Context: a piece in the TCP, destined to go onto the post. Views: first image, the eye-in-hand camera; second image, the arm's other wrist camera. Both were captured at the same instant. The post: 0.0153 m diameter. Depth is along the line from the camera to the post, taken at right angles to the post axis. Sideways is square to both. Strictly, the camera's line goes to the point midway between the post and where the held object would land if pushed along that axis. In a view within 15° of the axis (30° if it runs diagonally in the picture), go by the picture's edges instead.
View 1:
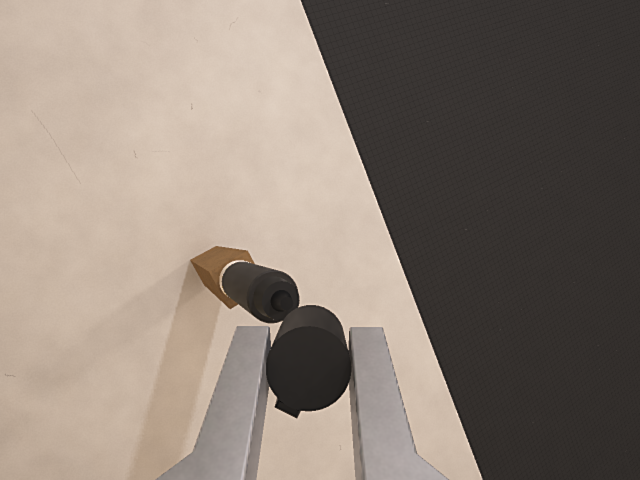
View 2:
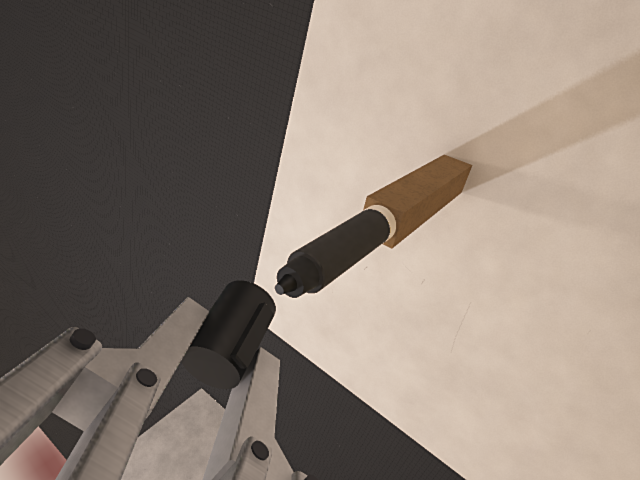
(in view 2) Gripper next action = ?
Swing the piece's rear end 21.1 deg up in the image and 3.6 deg farther from the camera, pivoting on its leading end. Move the piece 2.4 mm down in the image and 7.1 mm farther from the camera. Then slide it straight on.
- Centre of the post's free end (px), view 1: (286, 303)
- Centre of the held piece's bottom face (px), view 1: (311, 337)
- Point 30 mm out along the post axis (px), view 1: (318, 319)
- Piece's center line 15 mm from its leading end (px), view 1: (310, 351)
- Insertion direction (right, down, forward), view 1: [-0.36, -0.01, 0.93]
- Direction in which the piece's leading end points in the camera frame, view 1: [0.00, -0.02, 1.00]
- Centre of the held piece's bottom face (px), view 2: (250, 301)
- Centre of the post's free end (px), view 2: (279, 289)
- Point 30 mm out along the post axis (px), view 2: (223, 327)
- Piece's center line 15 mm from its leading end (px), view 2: (230, 333)
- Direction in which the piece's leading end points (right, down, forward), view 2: [0.29, -0.59, 0.75]
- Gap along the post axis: 19.9 mm
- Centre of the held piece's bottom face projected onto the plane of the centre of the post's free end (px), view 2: (285, 277)
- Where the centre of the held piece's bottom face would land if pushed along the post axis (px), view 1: (290, 324)
